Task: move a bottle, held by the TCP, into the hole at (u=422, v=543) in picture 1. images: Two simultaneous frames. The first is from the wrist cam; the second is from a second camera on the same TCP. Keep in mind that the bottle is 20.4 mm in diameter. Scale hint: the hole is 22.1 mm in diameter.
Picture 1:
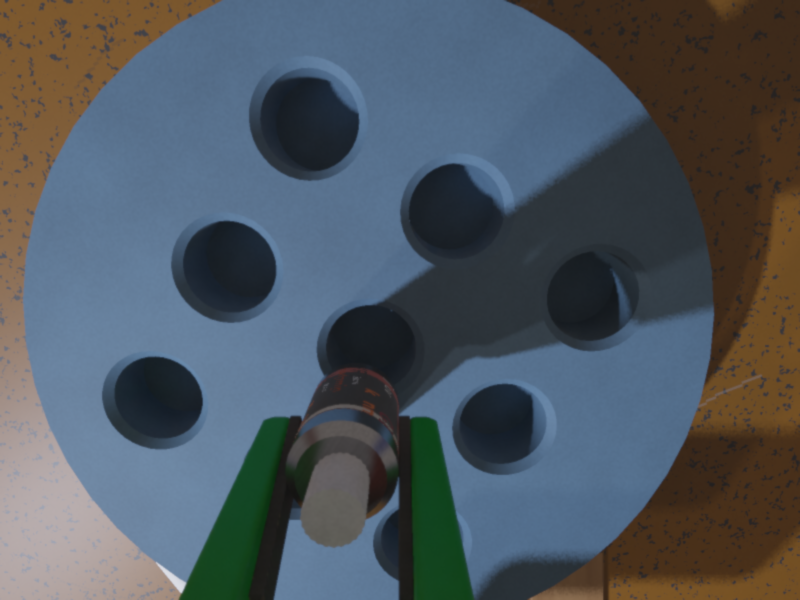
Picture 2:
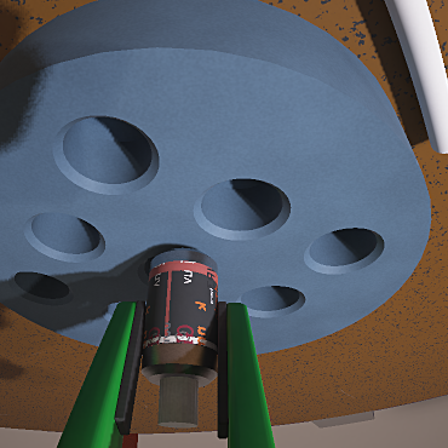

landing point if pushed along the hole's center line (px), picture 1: [357, 397]
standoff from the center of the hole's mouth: 2.3 mm
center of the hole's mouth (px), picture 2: [105, 158]
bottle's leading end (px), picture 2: [184, 262]
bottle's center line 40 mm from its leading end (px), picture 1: [339, 488]
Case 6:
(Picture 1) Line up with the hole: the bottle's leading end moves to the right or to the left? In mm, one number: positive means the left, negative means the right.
-17.6
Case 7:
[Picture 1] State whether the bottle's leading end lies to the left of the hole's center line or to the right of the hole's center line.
left
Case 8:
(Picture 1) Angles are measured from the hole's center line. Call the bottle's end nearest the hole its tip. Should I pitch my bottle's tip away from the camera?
No.
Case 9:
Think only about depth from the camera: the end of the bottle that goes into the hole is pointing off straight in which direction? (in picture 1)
Away from the camera
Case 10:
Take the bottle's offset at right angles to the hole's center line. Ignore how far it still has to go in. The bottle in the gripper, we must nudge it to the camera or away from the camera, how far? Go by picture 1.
Away from the camera, 40.9 mm.
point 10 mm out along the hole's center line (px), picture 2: [97, 189]
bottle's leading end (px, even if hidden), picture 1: [356, 400]
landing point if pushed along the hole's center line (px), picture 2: [184, 256]
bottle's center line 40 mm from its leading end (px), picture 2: [178, 392]
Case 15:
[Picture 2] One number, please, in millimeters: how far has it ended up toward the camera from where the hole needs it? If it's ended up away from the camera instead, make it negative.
-37.2 mm
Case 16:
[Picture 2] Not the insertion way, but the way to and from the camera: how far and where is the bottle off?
37.2 mm too far from the camera
